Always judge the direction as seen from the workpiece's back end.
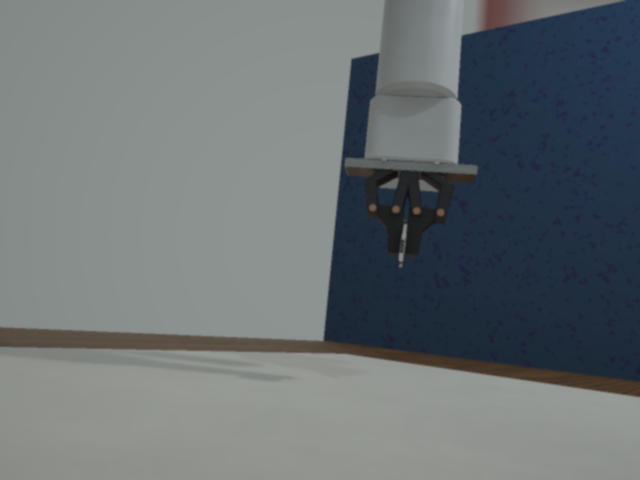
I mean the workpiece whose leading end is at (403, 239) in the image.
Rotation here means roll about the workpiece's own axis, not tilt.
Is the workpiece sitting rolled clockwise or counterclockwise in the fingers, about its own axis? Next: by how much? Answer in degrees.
4° counterclockwise

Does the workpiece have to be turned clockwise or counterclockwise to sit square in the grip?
Clockwise
